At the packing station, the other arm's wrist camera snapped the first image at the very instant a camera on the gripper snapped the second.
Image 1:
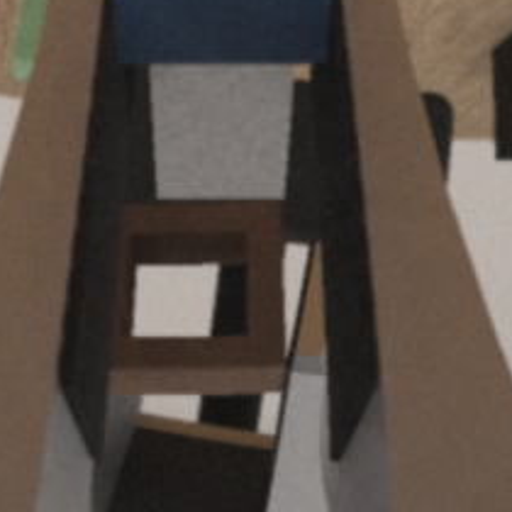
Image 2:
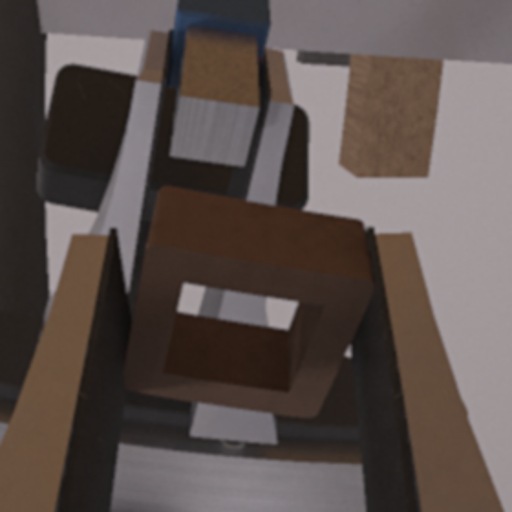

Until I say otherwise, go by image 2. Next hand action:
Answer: Swing the held collar's rear end 8° to the far side, pivoting on its leading end. Move the held collar 0.39 cm left and 0.18 cm to the far side. Then push it straight on.

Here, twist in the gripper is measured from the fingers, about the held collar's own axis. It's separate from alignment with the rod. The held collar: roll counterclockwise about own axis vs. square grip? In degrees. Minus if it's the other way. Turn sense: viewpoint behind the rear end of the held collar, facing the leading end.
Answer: -12
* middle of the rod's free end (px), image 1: [221, 152]
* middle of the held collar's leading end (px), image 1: [185, 283]
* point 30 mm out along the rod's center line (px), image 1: [219, 319]
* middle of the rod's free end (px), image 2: [213, 132]
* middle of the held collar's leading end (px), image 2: [243, 278]
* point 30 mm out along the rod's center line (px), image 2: [203, 318]
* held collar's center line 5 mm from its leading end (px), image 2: [241, 312]
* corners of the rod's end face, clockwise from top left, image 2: [180, 96], [259, 107], [244, 166], [169, 155]
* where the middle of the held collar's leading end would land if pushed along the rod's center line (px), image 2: [243, 122]
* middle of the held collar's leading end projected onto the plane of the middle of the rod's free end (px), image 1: [181, 131]

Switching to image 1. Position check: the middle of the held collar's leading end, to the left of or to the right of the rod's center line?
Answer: left

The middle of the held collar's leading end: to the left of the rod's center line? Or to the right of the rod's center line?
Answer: left
